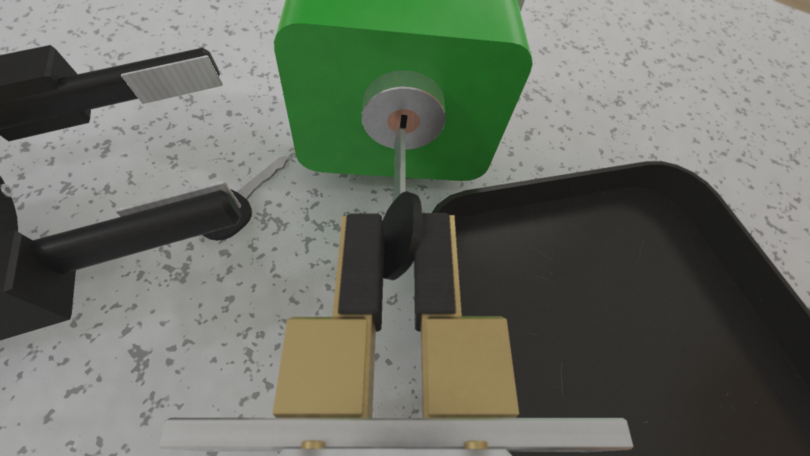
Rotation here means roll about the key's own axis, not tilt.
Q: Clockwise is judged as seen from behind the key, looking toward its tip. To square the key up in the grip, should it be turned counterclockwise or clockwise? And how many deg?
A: Counterclockwise, 27°
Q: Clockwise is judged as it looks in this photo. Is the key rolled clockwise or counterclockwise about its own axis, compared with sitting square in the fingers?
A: Clockwise
